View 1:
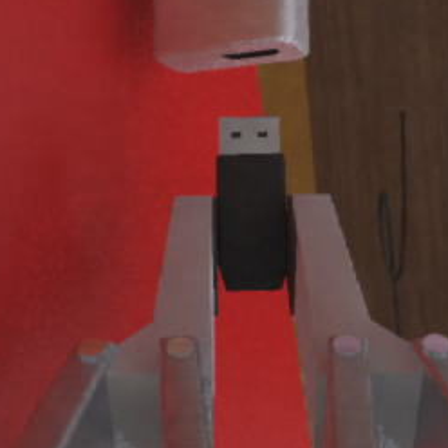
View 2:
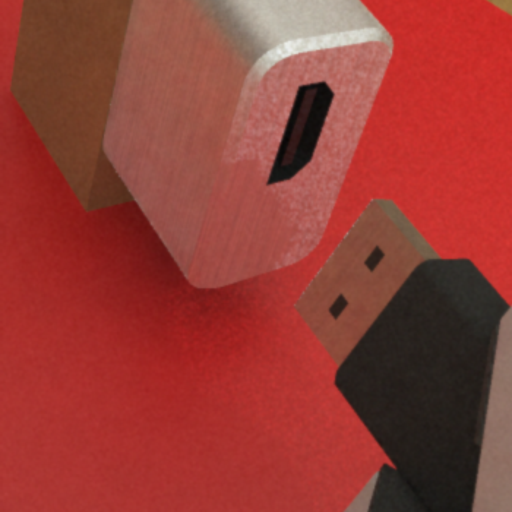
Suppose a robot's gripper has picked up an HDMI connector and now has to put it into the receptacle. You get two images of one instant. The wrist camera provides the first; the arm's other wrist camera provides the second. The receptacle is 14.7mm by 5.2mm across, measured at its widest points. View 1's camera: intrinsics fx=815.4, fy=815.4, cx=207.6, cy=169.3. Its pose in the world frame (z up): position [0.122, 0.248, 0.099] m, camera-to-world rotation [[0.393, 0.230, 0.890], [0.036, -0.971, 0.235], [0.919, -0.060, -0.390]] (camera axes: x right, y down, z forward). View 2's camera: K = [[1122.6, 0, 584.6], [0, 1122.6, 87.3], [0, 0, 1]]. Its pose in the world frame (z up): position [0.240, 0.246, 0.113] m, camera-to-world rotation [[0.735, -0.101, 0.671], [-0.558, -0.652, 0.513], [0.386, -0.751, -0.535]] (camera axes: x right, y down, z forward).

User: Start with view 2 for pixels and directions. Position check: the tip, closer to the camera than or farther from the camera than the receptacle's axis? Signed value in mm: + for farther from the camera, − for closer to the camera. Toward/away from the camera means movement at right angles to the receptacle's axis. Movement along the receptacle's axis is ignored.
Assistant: -4.3
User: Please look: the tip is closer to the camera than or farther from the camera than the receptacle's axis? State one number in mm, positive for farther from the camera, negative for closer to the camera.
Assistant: -4.3
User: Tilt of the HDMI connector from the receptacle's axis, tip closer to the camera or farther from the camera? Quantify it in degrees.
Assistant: 0°
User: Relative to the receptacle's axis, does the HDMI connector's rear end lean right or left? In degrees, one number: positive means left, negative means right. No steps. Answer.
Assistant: -1
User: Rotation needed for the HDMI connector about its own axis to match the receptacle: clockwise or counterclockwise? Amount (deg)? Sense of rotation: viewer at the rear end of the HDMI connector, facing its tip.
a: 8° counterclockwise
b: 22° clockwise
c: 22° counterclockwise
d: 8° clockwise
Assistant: c
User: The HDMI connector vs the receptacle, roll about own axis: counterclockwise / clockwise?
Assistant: Clockwise
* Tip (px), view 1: (248, 118)
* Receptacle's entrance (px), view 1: (251, 54)
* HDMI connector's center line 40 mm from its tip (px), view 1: (253, 289)
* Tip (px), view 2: (347, 251)
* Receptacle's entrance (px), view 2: (302, 132)
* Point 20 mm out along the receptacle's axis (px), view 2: (404, 263)
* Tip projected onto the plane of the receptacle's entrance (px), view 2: (259, 135)
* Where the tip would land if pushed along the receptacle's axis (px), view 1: (247, 48)
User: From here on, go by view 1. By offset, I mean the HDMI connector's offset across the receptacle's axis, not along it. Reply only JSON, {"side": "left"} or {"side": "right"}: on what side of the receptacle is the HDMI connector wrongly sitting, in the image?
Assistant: {"side": "left"}
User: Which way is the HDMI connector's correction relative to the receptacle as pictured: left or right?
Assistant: Right
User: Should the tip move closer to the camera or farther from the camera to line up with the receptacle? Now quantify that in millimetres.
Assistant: Farther, 5.6 mm
